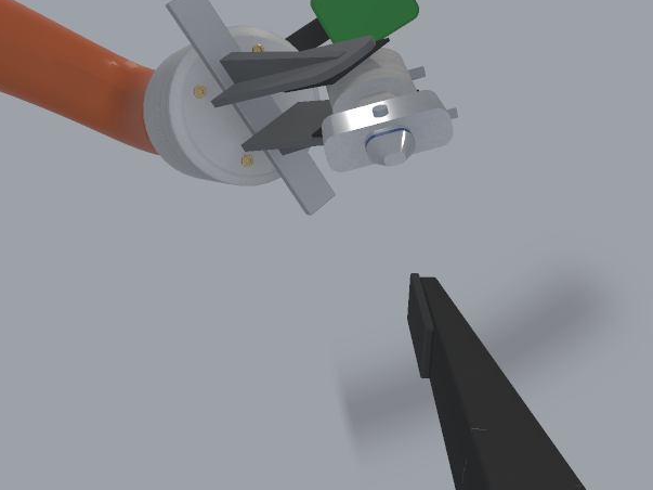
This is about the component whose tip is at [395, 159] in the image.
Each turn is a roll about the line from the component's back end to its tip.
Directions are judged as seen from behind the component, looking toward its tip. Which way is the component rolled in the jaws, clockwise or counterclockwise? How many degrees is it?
counterclockwise, 16°
